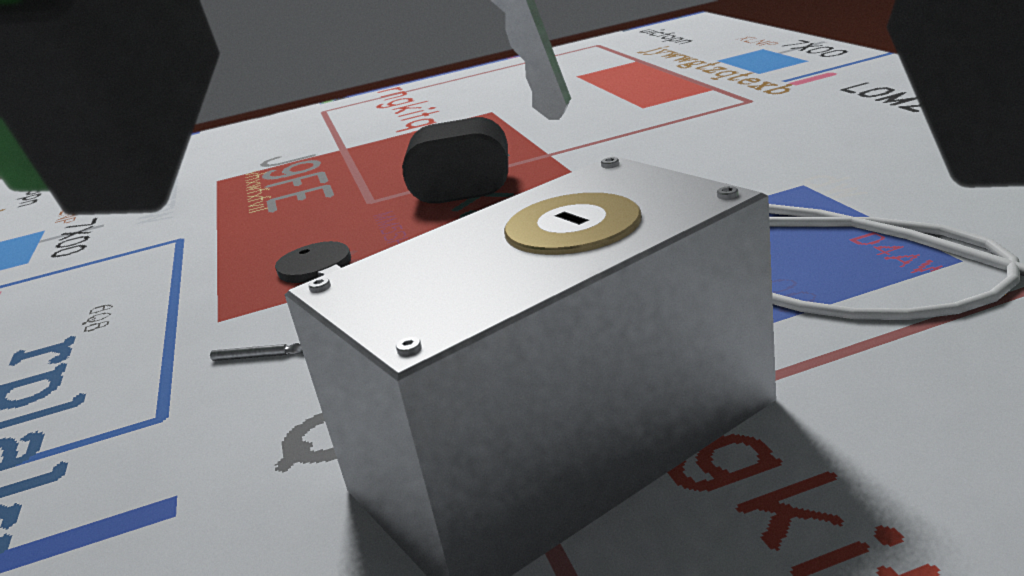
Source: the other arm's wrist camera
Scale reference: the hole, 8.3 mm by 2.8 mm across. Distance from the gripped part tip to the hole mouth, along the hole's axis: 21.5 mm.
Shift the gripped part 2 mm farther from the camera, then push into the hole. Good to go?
Not yet. Swing the gripped part's upper end 12 deg right and 13 deg farther from the camera, pivoting on its bottom. Turn it 21 deg clockwise, as seen from its upper end. Then make that move, and slide it straight in.
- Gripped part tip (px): (556, 116)
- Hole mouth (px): (571, 218)
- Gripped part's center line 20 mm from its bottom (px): (518, 19)
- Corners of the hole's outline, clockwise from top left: (553, 216), (564, 211), (590, 220), (579, 225)
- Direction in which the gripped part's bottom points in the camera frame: [0.36, 0.71, 0.60]
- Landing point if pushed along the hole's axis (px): (572, 222)
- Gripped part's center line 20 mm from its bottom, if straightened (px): (540, 6)
